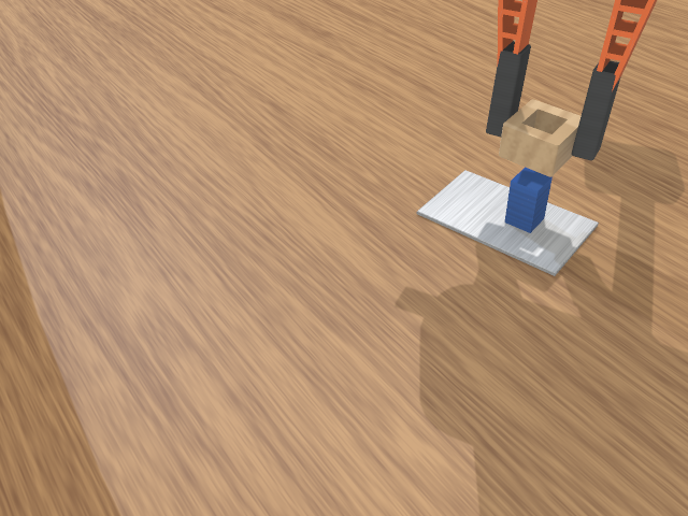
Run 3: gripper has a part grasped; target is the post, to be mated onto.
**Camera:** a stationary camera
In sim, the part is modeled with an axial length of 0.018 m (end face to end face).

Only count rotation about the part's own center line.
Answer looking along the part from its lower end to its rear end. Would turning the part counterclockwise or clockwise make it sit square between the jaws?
clockwise
